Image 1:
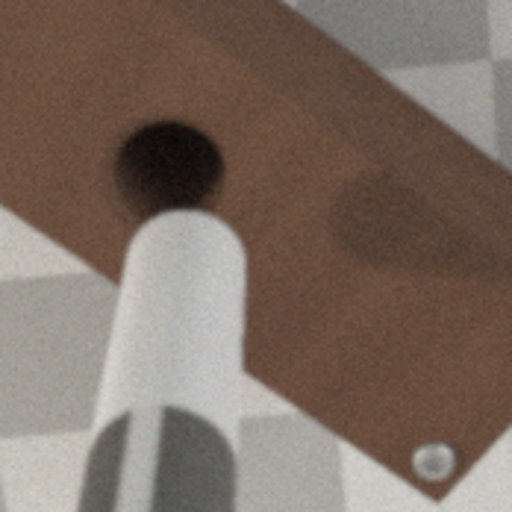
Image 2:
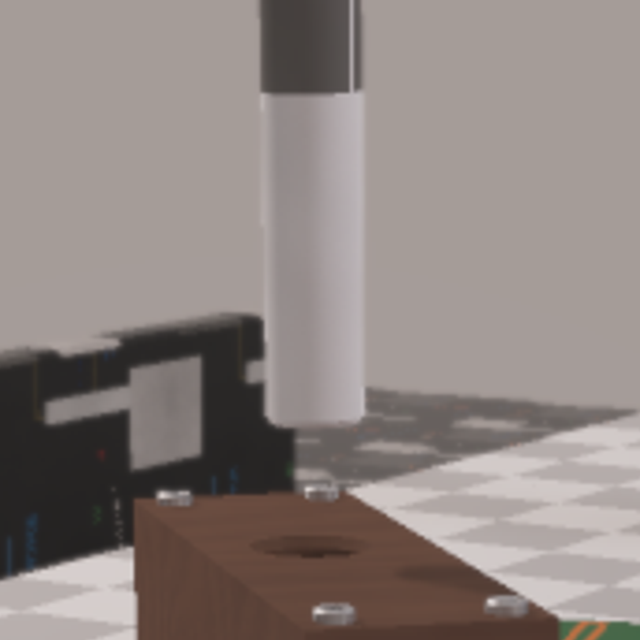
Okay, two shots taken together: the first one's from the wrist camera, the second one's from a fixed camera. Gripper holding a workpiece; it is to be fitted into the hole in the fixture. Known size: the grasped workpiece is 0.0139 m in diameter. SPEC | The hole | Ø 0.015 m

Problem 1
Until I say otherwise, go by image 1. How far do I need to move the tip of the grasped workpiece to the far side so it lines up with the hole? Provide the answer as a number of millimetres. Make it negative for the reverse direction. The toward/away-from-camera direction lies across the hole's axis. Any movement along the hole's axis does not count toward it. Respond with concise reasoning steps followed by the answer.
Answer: Image 1: tip at (186, 261), hole at (169, 178)
Image 2: tip at (315, 421), hole at (311, 546)
Let g be the gap along the axis, d the offset away from image 1's camera, and s the offset to the right in image 1
s ≈ 3.7 mm
In image 1 it looks 9.3 mm out along the axis: 0.36 g + 0.93 d - 0.02 s = 9.3
In image 2 it looks 17.5 mm out along the axis: 0.98 g - 0.12 d - 0.13 s = 17.5
Solving: g = 18.7 mm, d = 2.8 mm
Answer: -2.8

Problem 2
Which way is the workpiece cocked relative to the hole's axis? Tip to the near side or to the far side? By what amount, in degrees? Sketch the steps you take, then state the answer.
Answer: If it were straight, the workpiece would be seen about 24° from end-on
It's seen about 25° from end-on
Its rear end leans 25 - 24 = 1° to the far side, so its tip points to the near side
Answer: 1° to the near side

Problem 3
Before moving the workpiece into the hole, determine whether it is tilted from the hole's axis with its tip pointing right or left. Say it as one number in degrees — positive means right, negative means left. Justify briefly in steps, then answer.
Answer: Tip at (186, 261)
30 mm back along its center line: (171, 387)
If it were straight, that would be at (170, 379)
The difference has a component of 2.1 px right
At about 9.87 px/mm, that's 2.1 / 9.87 = 0.2 mm
Its rear end leans asin(0.2 / 30) = 0° that way
Answer: 0
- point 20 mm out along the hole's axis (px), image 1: (158, 238)
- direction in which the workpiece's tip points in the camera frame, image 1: [-0.01, -0.37, 0.93]
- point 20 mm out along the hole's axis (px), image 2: (312, 407)
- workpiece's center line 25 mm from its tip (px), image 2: (313, 241)
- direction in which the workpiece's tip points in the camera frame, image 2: [0.02, 0.93, 0.36]
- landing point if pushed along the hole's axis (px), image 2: (314, 552)
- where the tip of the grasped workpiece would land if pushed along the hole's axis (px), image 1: (194, 204)
